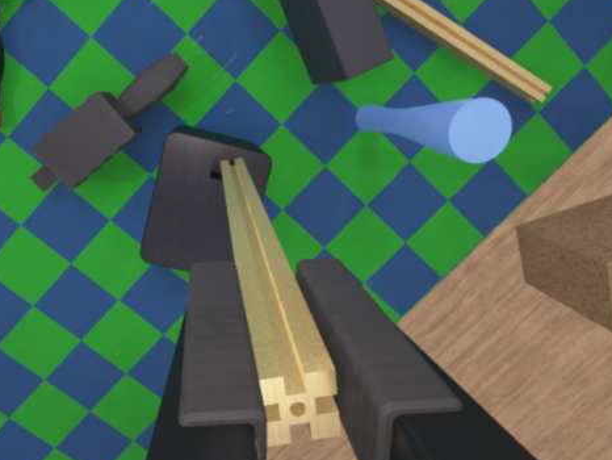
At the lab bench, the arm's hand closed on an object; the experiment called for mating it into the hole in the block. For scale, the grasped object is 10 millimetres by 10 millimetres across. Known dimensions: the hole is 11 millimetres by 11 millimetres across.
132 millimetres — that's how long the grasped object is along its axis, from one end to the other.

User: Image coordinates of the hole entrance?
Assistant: (222, 169)

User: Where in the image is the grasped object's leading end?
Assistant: (232, 170)

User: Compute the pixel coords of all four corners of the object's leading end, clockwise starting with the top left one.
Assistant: (220, 161), (241, 157), (244, 179), (223, 182)

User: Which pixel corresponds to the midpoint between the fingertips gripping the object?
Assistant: (265, 289)

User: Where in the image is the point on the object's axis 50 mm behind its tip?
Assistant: (241, 203)

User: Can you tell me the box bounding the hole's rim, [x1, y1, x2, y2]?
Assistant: [209, 155, 236, 182]

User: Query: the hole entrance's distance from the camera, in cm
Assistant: 18.6 cm

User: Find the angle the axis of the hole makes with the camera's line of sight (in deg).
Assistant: 10.7°

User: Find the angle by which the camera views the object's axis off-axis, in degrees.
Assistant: 13.4°

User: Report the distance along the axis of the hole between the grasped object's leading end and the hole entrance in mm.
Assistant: Unclear when looking along the axis: probably 8 to 28 mm. A side view would settle it.

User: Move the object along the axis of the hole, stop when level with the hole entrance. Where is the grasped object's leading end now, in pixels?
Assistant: (230, 166)

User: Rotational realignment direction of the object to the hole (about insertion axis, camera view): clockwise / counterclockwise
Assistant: clockwise

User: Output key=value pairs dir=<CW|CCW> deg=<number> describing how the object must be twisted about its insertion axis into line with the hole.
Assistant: dir=CW deg=22.4

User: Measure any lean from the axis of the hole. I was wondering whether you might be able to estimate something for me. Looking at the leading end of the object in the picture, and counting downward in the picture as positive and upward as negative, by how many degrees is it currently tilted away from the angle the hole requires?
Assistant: -2.4°

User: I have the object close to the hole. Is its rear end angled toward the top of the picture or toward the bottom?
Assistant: Bottom

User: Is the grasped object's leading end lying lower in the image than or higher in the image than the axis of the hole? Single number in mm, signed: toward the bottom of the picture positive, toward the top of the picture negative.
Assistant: -1.6

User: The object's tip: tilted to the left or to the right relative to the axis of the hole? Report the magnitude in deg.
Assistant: right, 0.8°
